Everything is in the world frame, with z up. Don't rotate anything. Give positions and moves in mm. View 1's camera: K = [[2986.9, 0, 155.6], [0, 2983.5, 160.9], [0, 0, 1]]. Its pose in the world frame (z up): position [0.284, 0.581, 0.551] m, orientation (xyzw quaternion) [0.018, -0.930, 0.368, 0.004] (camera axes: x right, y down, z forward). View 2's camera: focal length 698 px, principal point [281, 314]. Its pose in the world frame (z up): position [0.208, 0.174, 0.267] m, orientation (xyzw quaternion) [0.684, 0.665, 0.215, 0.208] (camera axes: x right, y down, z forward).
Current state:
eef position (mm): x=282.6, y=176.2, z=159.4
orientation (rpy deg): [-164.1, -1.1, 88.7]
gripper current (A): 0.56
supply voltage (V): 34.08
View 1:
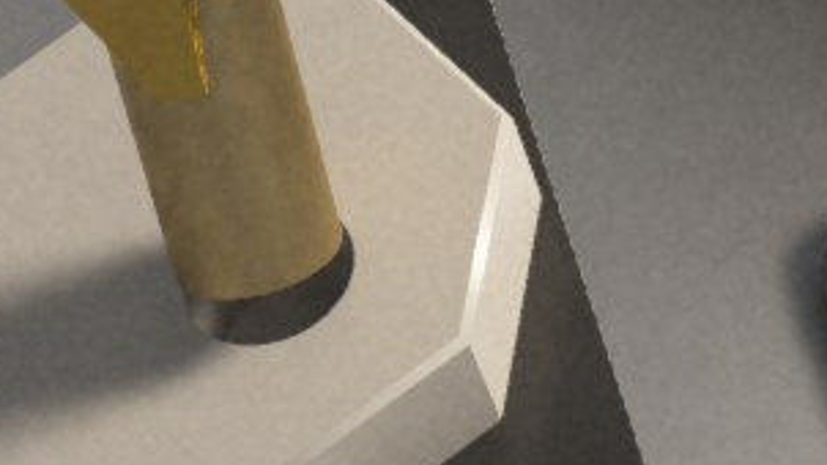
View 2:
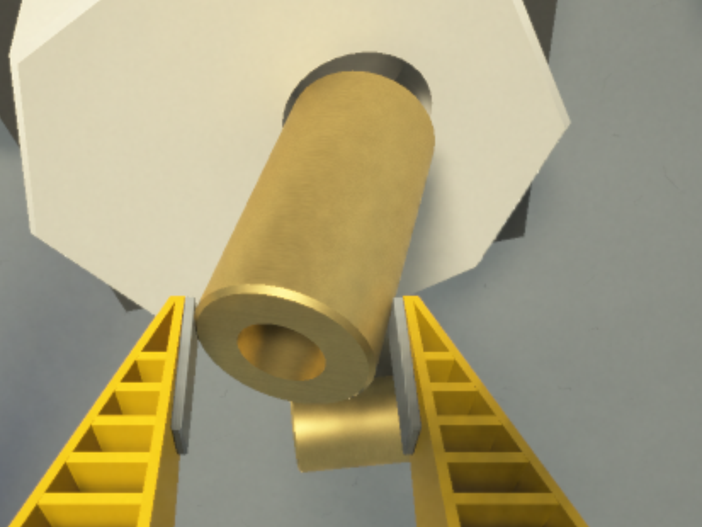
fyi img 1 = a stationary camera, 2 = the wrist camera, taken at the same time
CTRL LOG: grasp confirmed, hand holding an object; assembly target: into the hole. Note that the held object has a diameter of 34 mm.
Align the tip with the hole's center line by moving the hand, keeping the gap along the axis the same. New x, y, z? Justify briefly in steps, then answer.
Now at x=282.6, y=176.2, z=159.4
Move by x=-0.1, y=0.1, z=0.0
x: 282.6 - 0.1 = 282.5
y: 176.2 + 0.1 = 176.3
z: 159.4 + 0.0 = 159.4
Final answer: x=282.5, y=176.3, z=159.4
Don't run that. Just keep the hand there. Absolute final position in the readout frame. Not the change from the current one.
x=282.6, y=176.2, z=159.4
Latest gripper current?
0.56 A
